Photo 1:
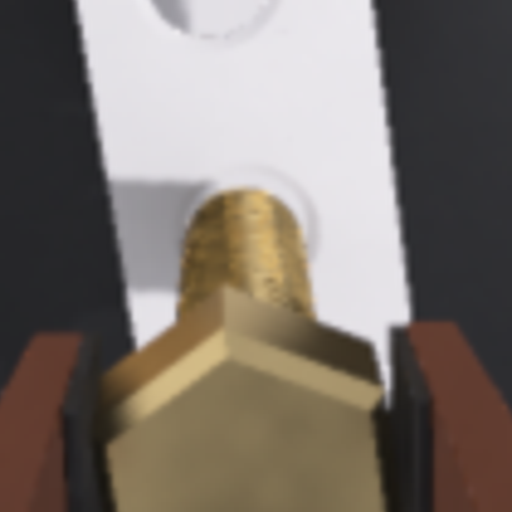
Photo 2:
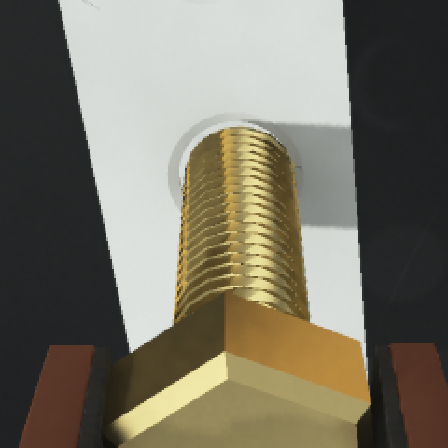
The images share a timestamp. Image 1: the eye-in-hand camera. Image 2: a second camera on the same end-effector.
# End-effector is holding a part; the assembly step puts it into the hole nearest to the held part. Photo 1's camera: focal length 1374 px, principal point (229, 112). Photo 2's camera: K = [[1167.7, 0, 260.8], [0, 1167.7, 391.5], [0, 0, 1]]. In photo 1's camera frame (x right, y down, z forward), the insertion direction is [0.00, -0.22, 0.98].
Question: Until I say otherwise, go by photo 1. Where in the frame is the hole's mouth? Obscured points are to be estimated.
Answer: (246, 233)
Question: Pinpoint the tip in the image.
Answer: (243, 241)
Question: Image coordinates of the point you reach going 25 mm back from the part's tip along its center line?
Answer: (244, 294)
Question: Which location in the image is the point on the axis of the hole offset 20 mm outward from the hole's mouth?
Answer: (248, 274)
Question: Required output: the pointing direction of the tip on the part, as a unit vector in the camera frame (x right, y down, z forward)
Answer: [0.00, -0.22, 0.98]
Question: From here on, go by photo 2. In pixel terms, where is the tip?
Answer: (239, 176)
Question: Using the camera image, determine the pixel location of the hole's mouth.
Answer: (235, 177)
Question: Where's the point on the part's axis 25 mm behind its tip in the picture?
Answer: (240, 243)
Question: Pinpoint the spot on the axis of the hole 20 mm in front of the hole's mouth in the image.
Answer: (235, 228)
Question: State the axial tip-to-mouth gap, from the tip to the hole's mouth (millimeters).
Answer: 1.4
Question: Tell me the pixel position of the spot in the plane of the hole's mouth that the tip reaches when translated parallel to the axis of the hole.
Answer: (239, 173)
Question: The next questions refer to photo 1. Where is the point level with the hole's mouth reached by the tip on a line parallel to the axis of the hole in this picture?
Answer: (243, 239)
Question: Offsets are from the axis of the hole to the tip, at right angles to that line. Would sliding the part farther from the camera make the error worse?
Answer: Yes
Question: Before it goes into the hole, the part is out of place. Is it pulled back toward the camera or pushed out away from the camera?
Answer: Pushed out
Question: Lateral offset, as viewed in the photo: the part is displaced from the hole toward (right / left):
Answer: Left
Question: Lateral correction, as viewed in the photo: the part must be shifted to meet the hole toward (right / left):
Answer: Right
